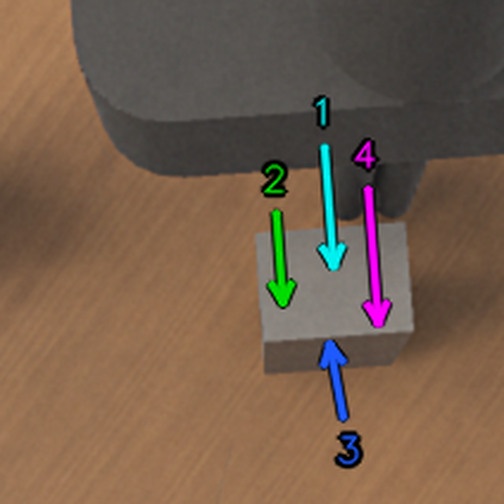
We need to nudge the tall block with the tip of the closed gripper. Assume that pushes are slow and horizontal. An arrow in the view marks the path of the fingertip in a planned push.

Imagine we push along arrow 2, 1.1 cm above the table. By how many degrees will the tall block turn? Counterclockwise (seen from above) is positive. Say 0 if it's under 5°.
25

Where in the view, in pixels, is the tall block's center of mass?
[329, 304]

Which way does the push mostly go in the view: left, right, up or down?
down

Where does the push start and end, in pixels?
From [276, 213] to [283, 303]
